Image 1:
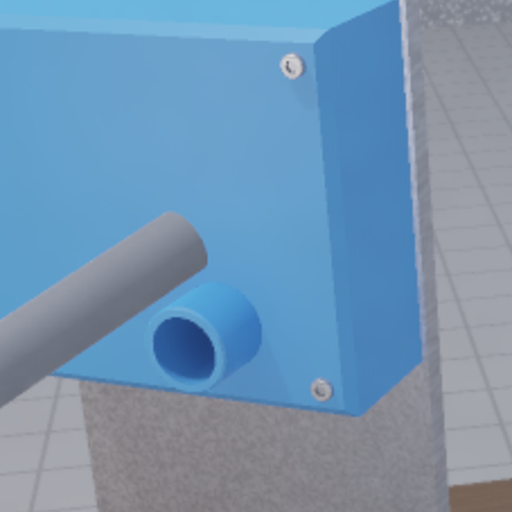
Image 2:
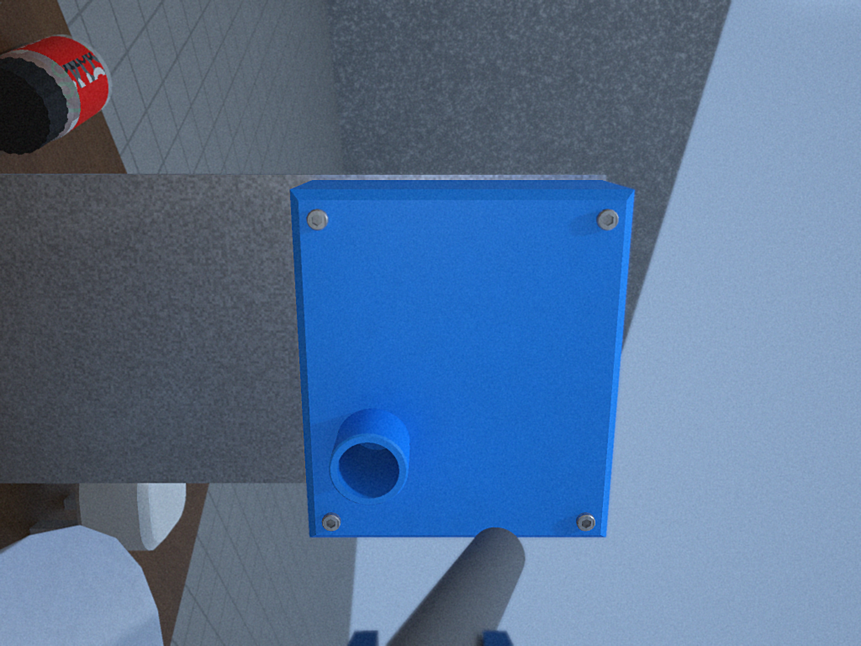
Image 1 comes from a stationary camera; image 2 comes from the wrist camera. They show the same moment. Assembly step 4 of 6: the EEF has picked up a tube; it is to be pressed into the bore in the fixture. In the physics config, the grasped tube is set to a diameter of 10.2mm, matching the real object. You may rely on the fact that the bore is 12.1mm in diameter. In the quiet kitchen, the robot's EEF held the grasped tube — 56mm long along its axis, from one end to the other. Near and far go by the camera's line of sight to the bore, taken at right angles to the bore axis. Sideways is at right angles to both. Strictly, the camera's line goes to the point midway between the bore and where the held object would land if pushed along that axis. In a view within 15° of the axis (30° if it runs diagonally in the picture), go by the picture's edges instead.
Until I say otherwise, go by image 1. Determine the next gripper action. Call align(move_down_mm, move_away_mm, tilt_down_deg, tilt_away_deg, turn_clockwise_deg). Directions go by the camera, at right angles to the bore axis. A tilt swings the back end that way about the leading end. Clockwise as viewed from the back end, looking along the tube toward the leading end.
align(14.5, 21.9, -2, -25, 0)
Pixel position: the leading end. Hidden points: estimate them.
(184, 241)
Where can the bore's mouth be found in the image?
(184, 351)
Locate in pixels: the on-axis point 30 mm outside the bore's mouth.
(78, 424)
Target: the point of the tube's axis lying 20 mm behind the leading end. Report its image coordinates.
(82, 309)
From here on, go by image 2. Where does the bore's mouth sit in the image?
(368, 470)
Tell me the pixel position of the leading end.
(497, 556)
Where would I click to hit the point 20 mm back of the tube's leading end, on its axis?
(476, 589)
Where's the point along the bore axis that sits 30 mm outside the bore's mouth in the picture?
(350, 567)
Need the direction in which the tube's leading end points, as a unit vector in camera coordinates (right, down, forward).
[0.25, 0.08, 0.96]
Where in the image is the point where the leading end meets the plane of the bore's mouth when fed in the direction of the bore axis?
(491, 519)
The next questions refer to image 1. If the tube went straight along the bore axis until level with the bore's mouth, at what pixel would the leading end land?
(224, 217)
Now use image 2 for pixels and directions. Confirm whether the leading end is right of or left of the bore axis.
right
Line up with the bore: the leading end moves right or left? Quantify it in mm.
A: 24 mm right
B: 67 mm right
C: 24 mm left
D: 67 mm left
C
